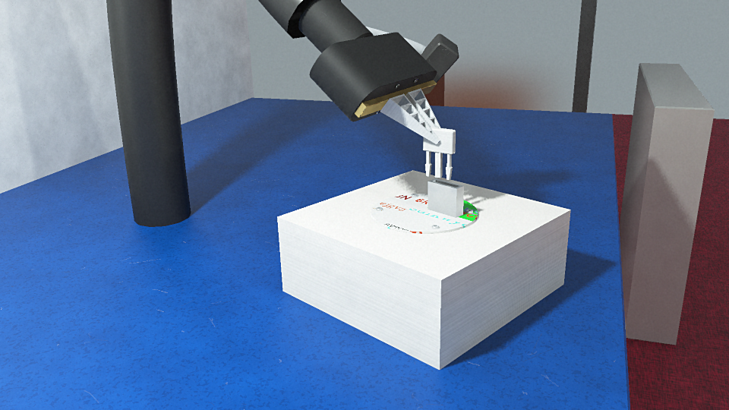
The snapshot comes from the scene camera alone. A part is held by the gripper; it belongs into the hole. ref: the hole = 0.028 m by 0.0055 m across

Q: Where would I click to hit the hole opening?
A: (445, 183)
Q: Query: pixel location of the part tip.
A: (438, 177)
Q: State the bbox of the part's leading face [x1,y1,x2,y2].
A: [426, 174, 451, 179]
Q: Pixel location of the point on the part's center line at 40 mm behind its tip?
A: (439, 135)
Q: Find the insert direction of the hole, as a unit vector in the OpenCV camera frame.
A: [0.02, 0.94, 0.34]
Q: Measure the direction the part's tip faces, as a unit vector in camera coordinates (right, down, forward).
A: [0.02, 0.94, 0.35]
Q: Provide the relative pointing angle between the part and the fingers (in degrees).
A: 50.9°
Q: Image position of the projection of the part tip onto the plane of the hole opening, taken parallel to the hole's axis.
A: (438, 179)
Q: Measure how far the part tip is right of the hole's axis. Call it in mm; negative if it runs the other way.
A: -6.8
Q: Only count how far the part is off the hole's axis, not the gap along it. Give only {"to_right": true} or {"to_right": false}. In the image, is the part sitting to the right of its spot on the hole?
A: {"to_right": false}
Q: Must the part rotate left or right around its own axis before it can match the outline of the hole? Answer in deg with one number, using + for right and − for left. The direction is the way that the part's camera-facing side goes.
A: -11.3
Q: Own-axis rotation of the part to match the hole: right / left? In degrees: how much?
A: left, 11.3°
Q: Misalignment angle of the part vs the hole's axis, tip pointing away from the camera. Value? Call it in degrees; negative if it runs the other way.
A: 0.1
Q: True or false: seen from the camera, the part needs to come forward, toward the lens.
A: True
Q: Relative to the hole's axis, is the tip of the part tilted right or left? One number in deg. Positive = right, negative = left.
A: -0.2
